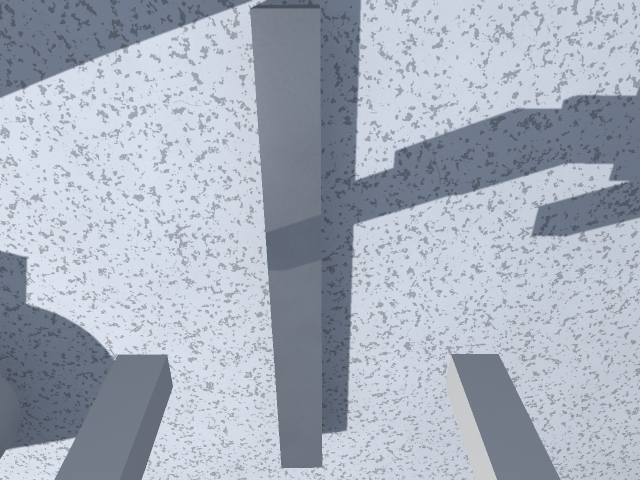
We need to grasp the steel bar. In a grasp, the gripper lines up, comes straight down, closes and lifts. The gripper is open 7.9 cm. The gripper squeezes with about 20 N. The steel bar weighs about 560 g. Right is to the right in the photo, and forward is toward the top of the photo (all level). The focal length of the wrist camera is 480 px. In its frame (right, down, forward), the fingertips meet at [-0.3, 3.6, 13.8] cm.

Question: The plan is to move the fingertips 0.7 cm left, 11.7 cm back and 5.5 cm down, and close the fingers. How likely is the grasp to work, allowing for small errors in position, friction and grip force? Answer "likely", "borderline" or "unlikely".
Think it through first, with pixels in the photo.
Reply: Open fingertips: [220, 463] and [376, 462]
Their height above the table: 0.8 cm
Way in: clear.
Between the pads: nothing. They close 0.5 cm to the side of it.
Answer: unlikely

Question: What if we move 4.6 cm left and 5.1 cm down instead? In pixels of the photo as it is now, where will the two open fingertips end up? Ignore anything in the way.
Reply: [84, 271] and [293, 271]

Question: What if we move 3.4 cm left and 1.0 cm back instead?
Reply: [62, 391] and [329, 391]

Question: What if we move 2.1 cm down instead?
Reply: [187, 321] and [430, 321]

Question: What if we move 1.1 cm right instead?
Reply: [210, 365] and [484, 365]

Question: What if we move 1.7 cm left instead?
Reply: [111, 366] and [387, 366]
